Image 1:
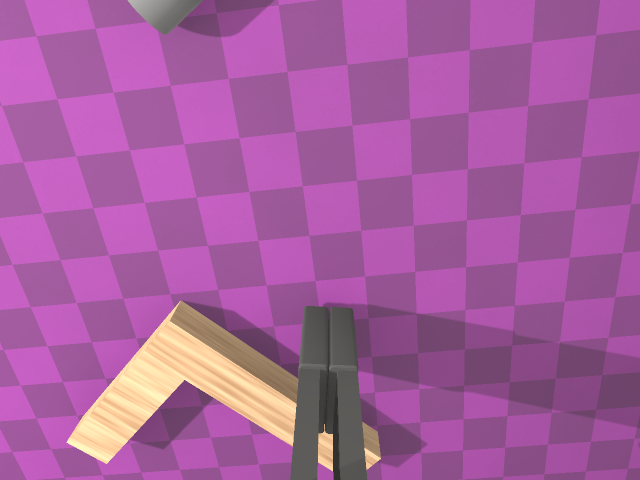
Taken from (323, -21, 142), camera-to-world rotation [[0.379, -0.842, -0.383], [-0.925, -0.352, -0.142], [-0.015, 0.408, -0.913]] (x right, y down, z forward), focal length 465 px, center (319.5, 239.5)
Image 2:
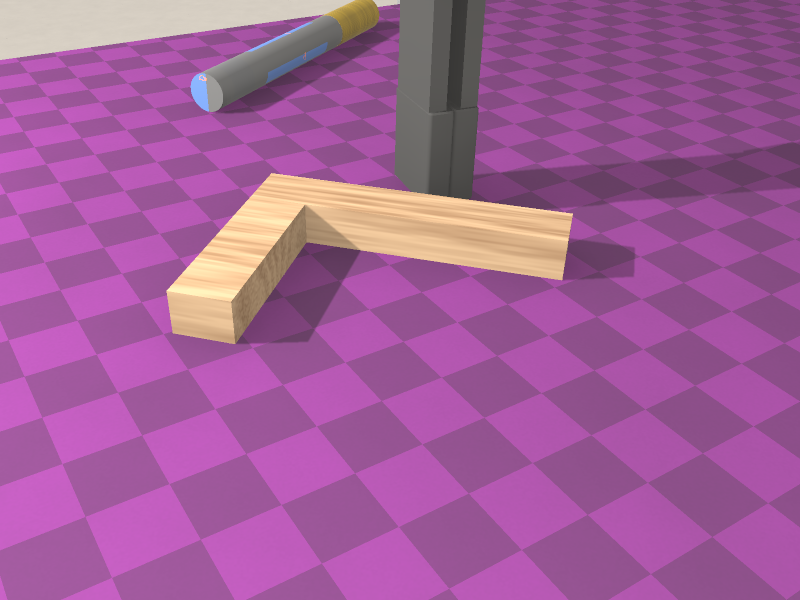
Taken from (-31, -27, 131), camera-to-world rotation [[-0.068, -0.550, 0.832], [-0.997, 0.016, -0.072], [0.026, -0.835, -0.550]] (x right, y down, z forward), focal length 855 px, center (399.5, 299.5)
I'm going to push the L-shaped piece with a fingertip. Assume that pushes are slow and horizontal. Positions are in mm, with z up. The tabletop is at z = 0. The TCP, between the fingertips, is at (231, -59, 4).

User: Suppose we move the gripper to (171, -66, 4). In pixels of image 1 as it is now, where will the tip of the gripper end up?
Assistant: (285, 454)

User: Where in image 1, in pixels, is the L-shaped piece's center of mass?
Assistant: (218, 397)

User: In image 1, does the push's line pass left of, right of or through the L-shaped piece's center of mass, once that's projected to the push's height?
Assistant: Right of it

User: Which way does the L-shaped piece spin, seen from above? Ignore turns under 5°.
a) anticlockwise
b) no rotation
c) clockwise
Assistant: c
